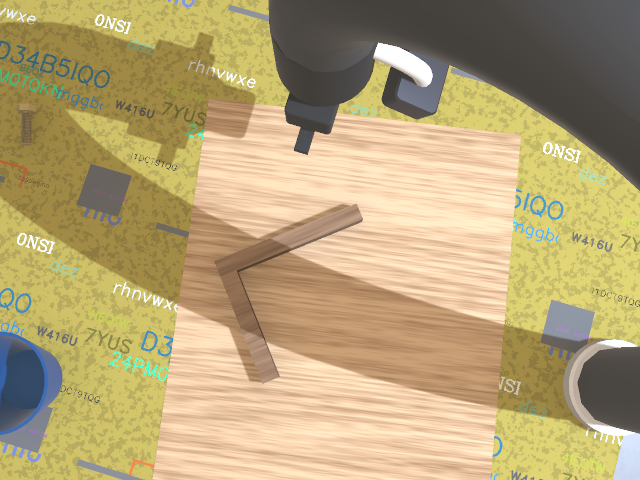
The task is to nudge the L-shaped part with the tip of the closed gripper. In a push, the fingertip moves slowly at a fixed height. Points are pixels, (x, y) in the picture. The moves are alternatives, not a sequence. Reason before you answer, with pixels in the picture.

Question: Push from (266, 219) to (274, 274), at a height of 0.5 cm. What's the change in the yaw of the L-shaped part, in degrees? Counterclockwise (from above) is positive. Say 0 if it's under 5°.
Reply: Center of mass: (272, 277)
Looking along the push, its line passes 0.2 cm left of the center of mass.
That leaves almost no lever to turn it.
Answer: 0

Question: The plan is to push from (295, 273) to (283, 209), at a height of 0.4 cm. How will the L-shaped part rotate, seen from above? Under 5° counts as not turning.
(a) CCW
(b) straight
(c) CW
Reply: Center of mass: (272, 277)
Looking along the push, its line passes 2.2 cm right of the center of mass.
Pushing on the right turns it counterclockwise.
Answer: a

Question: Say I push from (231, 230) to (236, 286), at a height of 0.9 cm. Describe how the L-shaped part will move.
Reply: Center of mass: (272, 277)
Looking along the push, its line passes 3.6 cm right of the center of mass.
Pushing on the right turns it counterclockwise.
Answer: It slides, and turns counterclockwise by about 20° (seen from above).
